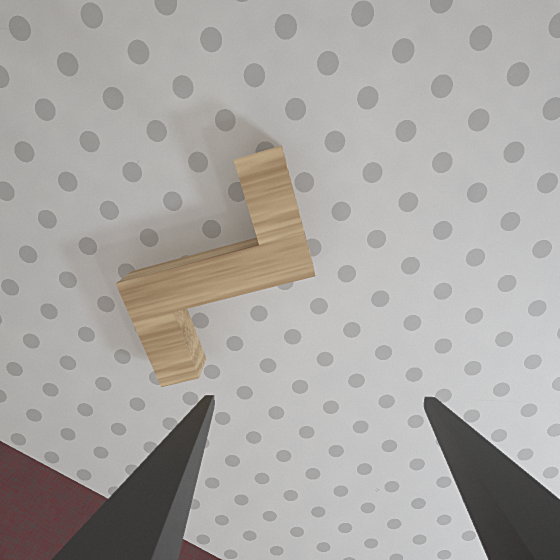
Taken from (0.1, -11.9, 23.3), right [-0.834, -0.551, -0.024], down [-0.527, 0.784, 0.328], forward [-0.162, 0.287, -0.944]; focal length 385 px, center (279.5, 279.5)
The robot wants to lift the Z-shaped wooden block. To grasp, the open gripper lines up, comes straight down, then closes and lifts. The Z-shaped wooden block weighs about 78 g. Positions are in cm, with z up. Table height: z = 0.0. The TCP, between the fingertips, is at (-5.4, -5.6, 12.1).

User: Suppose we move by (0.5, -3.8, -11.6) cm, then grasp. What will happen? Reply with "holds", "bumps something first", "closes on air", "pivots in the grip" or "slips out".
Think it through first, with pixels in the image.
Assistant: Open fingertips: (275, 231) and (395, 230)
Their height above the table: 0.5 cm
Way in: a finger hits the Z-shaped wooden block at (274, 241).
Answer: bumps something first

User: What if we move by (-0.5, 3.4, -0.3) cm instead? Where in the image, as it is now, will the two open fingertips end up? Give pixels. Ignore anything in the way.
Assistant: (183, 463) and (373, 466)

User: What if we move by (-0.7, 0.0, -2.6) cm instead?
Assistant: (240, 368) and (415, 369)
